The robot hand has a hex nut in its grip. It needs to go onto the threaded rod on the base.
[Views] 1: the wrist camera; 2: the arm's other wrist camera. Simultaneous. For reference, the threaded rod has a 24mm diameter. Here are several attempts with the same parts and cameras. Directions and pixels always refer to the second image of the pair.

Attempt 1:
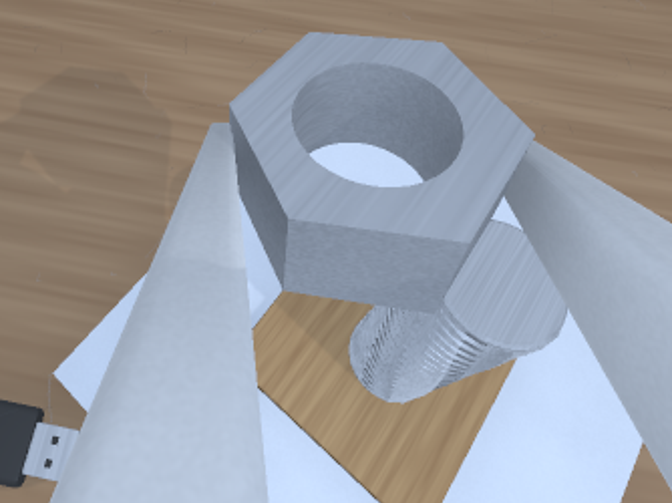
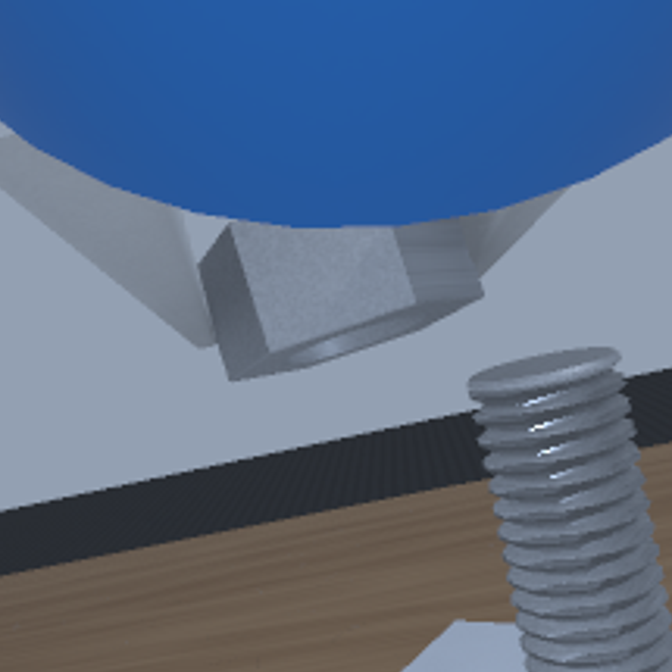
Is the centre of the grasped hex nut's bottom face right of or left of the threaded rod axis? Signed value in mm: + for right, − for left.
-27.8

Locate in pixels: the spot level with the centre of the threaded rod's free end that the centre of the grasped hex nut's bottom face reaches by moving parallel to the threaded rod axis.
(366, 396)

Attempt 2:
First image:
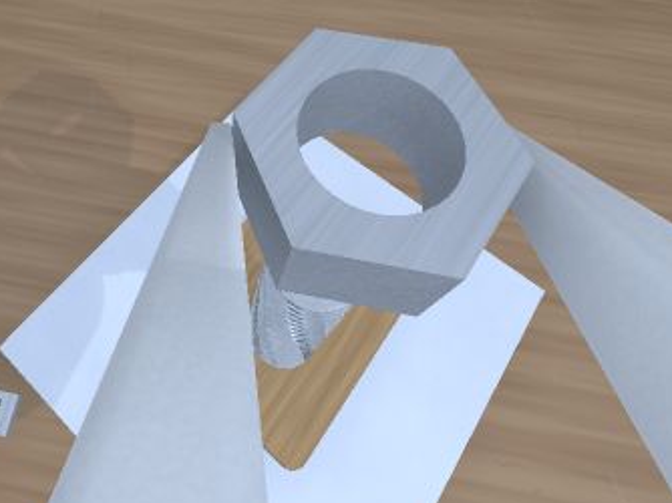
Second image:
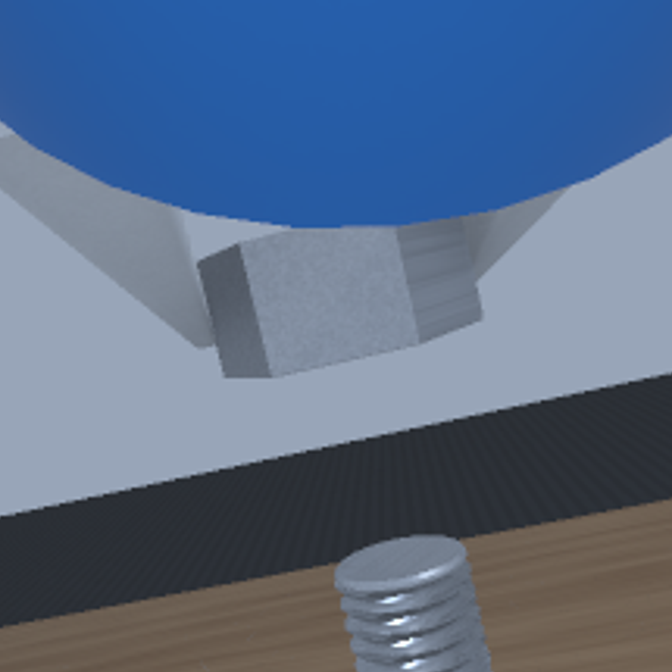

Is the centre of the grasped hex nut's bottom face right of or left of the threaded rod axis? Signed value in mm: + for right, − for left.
0.0

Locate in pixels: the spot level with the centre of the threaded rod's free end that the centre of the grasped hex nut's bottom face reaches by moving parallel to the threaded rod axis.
(398, 557)

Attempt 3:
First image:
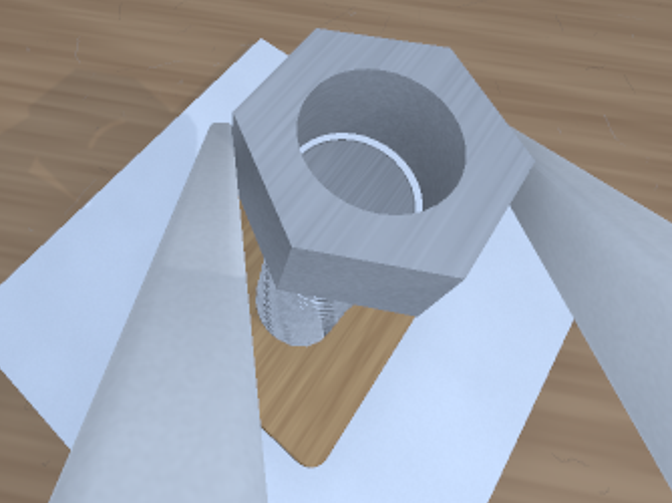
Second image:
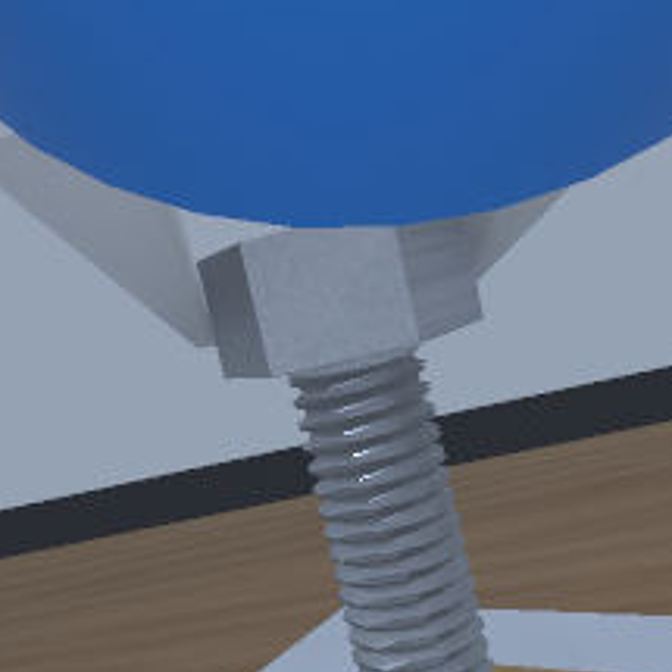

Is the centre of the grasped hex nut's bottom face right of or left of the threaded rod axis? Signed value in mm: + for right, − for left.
0.0

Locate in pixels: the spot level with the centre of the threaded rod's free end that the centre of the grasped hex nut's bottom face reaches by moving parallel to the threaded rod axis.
(351, 352)

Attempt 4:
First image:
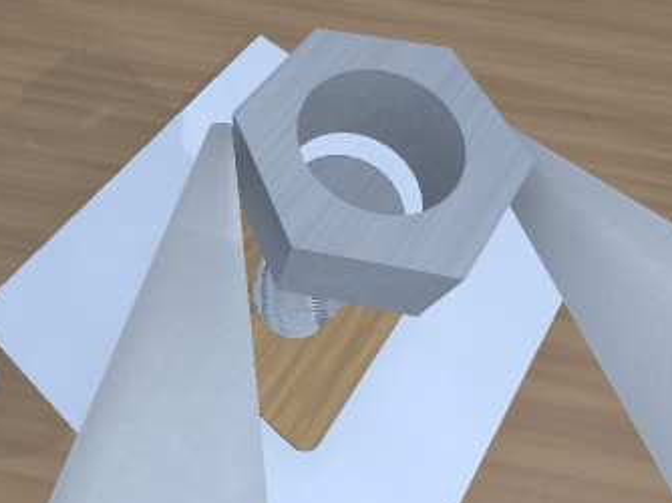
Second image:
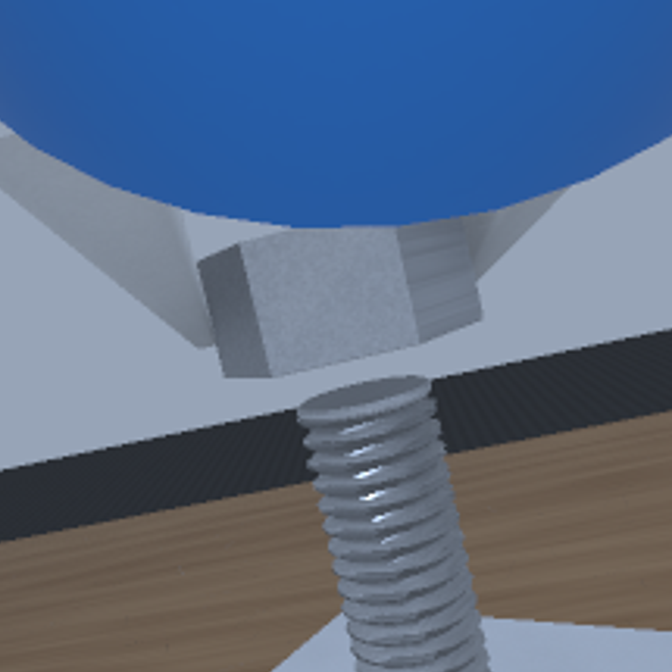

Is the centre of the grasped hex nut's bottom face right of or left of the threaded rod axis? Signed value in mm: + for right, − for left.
-0.4

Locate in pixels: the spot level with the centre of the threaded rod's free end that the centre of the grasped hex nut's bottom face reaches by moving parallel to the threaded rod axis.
(360, 393)

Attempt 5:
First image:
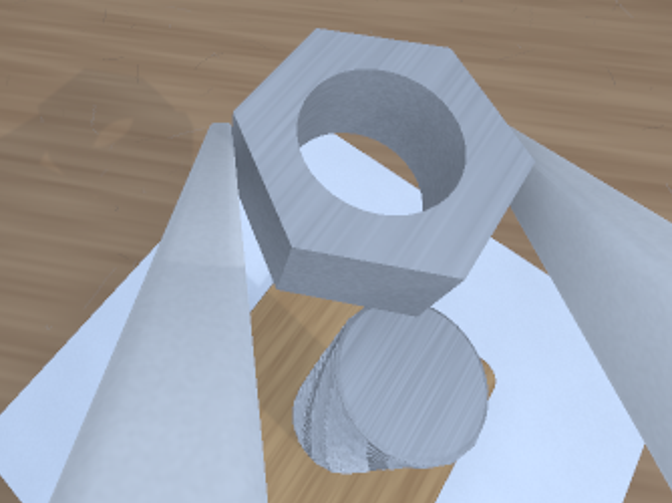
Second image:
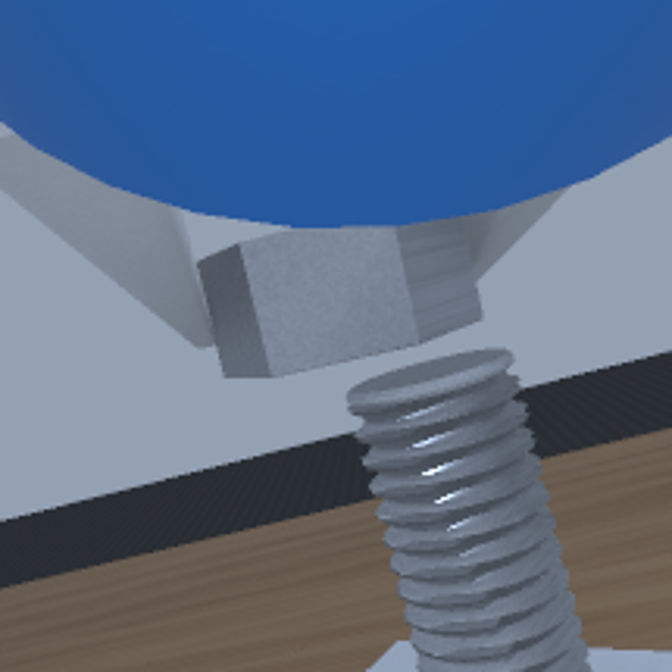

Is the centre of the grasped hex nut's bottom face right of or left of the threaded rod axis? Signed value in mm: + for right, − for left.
-10.1

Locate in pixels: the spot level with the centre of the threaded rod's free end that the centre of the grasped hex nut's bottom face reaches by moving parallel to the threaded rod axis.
(355, 367)

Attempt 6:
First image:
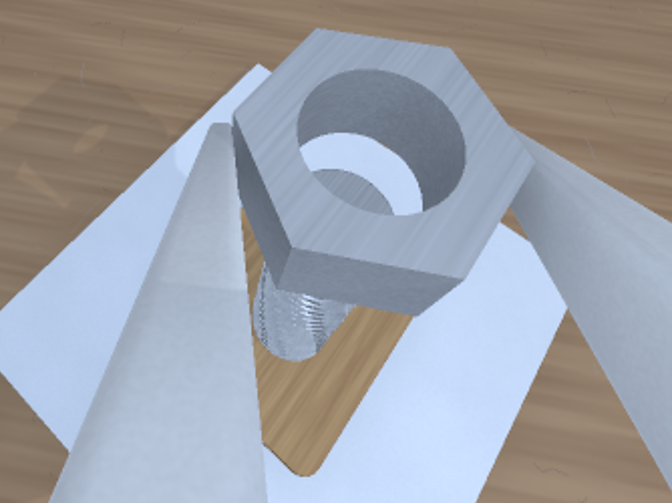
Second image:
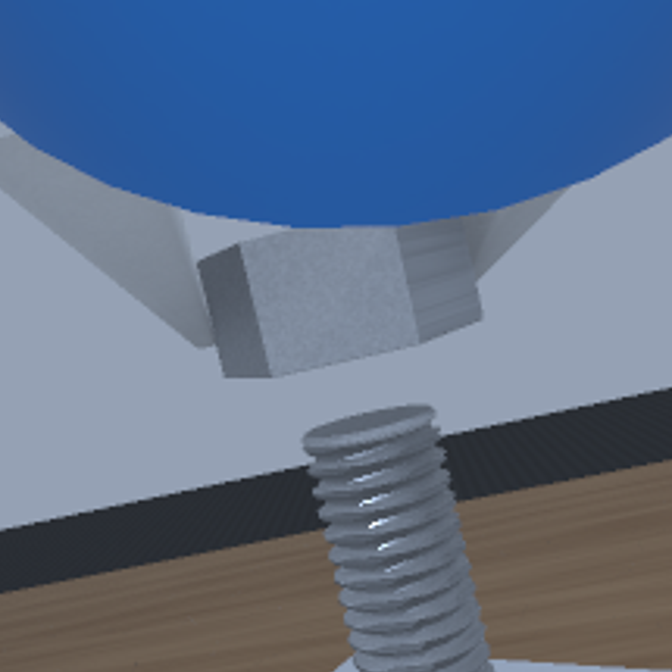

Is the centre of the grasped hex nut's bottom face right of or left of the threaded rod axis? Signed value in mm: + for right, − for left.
0.0

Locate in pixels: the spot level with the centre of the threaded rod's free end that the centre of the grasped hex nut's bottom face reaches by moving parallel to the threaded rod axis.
(367, 420)
